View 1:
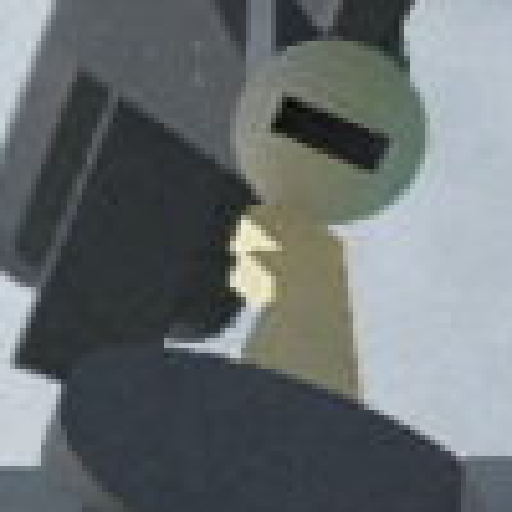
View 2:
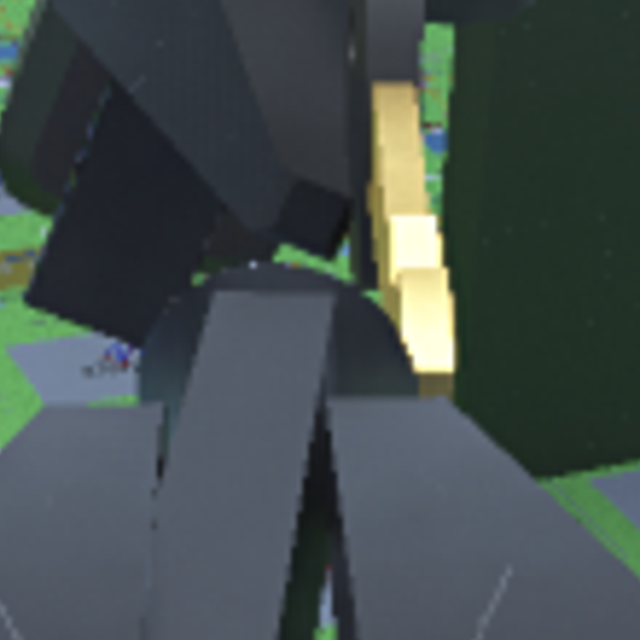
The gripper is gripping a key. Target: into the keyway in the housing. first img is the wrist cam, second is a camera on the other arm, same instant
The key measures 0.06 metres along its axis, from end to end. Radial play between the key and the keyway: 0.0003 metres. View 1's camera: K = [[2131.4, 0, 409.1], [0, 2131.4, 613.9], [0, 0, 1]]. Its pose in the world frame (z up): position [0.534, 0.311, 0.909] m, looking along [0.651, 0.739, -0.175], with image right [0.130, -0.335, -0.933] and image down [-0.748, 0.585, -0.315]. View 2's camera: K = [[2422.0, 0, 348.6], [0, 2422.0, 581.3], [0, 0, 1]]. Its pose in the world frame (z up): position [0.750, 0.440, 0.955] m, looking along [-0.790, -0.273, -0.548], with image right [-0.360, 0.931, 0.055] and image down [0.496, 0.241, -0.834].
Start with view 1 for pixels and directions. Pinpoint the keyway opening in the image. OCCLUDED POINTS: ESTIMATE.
(330, 134)
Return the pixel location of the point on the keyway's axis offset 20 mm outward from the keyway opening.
(336, 255)
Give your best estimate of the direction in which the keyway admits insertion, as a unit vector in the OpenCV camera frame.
[-0.05, -0.56, 0.83]
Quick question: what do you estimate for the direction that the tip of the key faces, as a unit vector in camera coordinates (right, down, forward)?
[-0.06, -0.48, 0.88]
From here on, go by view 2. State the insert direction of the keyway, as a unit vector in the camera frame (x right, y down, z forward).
[-0.06, 0.48, -0.88]
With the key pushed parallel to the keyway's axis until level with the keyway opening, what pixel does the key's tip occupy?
(427, 393)
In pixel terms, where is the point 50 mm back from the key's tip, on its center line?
(379, 60)
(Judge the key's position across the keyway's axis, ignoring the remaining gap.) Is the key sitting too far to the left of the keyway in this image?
No
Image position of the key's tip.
(427, 390)
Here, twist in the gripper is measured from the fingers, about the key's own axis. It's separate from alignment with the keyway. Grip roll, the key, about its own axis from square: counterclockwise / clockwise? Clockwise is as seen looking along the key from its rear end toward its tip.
Clockwise
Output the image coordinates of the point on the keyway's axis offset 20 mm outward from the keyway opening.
(308, 246)
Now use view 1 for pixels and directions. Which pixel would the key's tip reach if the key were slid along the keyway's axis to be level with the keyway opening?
(286, 220)
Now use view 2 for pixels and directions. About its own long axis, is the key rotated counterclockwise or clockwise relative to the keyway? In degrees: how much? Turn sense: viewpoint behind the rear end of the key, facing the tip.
Counterclockwise, 1 degree
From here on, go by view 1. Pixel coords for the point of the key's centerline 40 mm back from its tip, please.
(296, 453)
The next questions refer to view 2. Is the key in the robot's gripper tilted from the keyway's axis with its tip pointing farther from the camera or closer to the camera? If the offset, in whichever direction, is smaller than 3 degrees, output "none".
none
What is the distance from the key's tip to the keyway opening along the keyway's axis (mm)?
0.3 mm
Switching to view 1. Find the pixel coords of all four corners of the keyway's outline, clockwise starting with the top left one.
(284, 93), (392, 138), (375, 174), (268, 130)
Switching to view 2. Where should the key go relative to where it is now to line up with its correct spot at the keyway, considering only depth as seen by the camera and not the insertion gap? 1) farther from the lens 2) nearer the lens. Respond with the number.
1
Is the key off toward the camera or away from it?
toward
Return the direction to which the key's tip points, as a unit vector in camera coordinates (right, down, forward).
[0.04, 0.50, -0.86]
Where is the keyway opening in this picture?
(277, 396)
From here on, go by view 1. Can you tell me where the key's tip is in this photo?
(286, 222)
